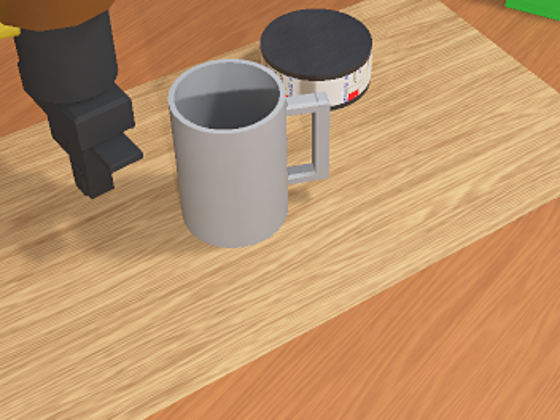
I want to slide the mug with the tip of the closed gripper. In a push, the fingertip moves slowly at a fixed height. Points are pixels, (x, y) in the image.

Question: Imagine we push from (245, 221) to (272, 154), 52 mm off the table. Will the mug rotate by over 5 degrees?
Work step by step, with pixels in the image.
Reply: In the image, it goes mostly up.
The center of mass is at (241, 159). Projected to the push's height, it's at (241, 150).
The push's line passes right of the center of mass.
Pushing up, right of the center of mass, turns it counterclockwise.
Answer: Yes.
